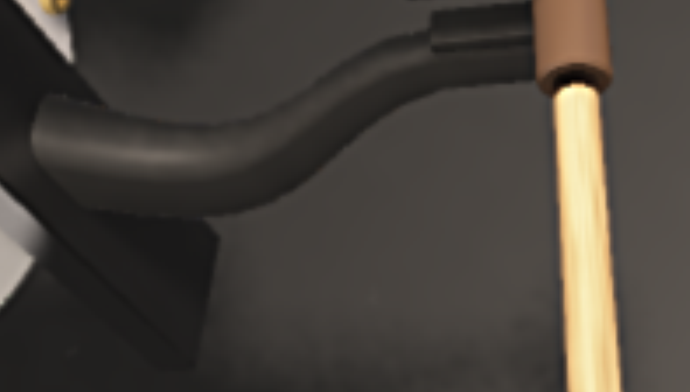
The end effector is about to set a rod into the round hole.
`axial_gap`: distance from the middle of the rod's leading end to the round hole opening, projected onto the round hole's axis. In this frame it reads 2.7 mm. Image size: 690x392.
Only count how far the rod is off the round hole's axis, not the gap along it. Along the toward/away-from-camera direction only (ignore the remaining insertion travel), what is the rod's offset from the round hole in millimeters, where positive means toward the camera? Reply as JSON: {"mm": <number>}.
{"mm": 1.0}
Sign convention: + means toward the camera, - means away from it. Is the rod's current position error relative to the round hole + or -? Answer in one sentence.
The error is +.
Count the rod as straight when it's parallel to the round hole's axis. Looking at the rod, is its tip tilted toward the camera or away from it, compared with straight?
away
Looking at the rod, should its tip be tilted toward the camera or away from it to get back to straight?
toward
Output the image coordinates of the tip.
(576, 100)
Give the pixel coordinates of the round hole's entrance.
(575, 83)
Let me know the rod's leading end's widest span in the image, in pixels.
44 px
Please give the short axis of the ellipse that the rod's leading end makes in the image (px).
30 px
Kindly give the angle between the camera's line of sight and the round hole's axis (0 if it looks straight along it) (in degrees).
55 degrees
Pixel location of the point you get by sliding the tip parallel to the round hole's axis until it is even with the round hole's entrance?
(574, 77)
